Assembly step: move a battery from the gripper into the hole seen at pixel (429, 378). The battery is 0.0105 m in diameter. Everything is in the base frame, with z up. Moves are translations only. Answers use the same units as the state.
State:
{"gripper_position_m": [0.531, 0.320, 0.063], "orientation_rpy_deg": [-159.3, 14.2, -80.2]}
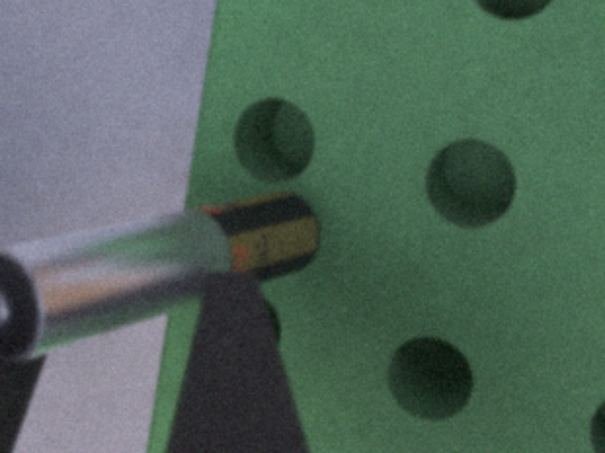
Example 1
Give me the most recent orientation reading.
[-159.3, 14.2, -80.2]
